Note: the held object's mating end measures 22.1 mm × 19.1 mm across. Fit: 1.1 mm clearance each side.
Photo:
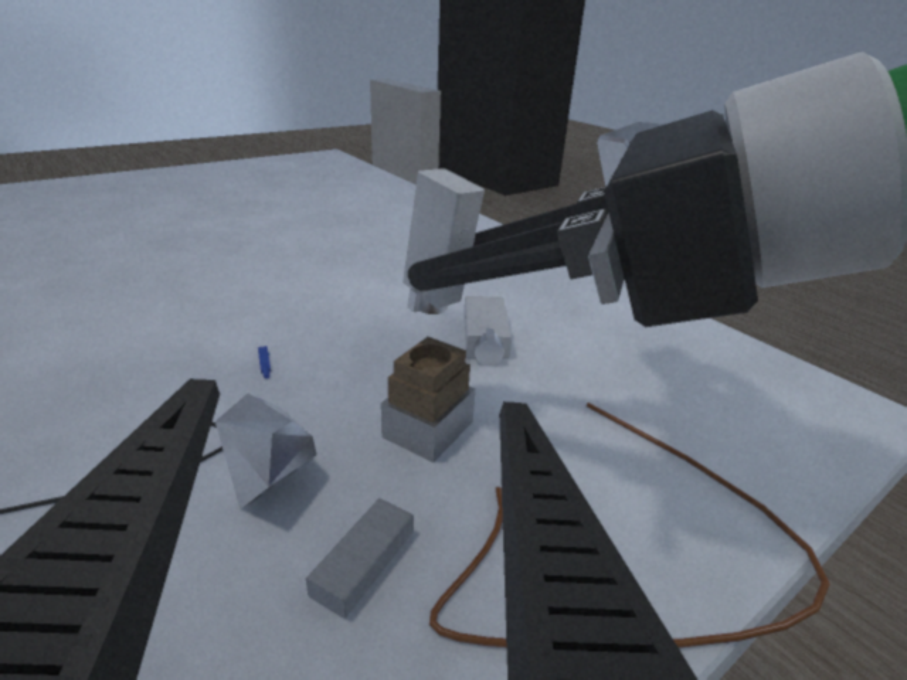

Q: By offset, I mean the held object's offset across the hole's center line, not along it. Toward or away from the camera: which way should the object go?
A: Toward the camera
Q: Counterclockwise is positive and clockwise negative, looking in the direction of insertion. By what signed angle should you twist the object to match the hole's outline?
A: +16°
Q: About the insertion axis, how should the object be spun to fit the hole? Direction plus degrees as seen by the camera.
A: CCW 16°
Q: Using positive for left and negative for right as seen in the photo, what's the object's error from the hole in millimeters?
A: +1.3 mm
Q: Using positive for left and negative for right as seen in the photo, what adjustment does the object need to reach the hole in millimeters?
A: -1.3 mm
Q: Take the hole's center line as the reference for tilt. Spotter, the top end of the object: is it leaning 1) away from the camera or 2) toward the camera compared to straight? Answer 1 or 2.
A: 2
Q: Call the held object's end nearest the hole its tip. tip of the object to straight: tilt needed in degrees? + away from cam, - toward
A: -2°
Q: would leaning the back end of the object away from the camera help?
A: yes
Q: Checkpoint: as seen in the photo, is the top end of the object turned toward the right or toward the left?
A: right
